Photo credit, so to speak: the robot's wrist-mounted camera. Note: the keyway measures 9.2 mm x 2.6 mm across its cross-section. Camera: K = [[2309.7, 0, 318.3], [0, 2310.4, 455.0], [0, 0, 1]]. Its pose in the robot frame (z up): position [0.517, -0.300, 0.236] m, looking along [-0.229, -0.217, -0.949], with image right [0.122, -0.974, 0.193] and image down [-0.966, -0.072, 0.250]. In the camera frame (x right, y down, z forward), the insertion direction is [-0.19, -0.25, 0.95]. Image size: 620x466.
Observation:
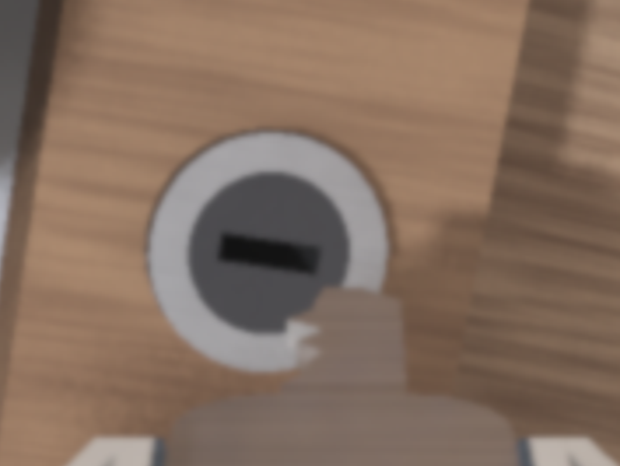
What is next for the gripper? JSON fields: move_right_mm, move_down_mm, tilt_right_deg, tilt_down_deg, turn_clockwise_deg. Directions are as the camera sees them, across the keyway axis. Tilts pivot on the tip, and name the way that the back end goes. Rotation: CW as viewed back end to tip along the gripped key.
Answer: {"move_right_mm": -0.3, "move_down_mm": 1.6, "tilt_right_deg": 12, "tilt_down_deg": -9, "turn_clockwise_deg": 11}
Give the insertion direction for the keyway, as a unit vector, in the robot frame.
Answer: [0.00, 0.00, -1.00]
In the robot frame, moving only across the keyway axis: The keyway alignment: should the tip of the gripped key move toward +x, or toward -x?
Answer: -x
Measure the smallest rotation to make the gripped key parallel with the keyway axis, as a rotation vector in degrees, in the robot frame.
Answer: [10, 11, 0]
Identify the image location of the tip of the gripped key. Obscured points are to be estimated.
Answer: [342, 300]
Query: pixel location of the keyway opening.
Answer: [269, 253]
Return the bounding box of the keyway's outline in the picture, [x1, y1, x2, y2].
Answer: [216, 232, 321, 275]
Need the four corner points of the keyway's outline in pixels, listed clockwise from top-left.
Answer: [221, 232], [321, 247], [316, 275], [216, 260]
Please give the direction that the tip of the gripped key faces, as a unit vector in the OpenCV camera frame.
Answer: [0.01, -0.40, 0.91]
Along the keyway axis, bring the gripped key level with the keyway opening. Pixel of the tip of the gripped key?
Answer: [273, 236]
